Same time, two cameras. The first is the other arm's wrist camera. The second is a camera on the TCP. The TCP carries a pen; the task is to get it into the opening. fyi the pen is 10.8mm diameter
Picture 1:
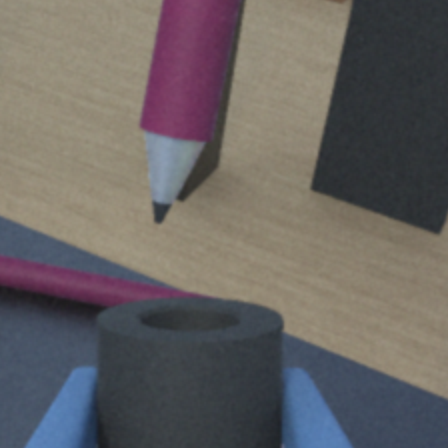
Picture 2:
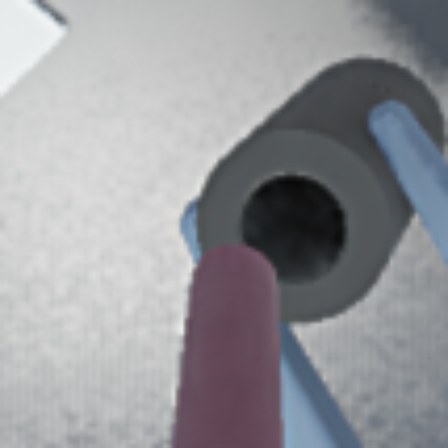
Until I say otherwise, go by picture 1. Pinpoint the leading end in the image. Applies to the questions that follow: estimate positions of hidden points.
(158, 222)

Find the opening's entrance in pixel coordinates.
(190, 317)

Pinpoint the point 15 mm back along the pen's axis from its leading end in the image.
(177, 123)

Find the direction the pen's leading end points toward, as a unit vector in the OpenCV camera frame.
[-0.19, 0.97, 0.18]

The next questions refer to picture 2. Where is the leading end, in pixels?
(234, 257)

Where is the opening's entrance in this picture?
(292, 227)

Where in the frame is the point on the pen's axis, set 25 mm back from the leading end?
(232, 312)

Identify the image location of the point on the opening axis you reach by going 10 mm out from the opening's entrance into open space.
(277, 246)

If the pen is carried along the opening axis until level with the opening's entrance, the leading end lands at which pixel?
(256, 232)

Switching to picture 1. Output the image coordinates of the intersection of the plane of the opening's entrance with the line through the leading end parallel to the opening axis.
(157, 314)

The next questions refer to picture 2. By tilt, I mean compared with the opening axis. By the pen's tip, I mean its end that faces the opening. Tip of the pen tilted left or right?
Left

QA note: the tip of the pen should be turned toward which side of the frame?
Right

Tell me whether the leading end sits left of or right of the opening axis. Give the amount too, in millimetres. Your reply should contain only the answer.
5.0 mm left

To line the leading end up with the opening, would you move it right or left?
right

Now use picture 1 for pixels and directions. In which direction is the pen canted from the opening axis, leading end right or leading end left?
left

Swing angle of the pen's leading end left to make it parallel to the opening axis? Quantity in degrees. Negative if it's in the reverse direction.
-11
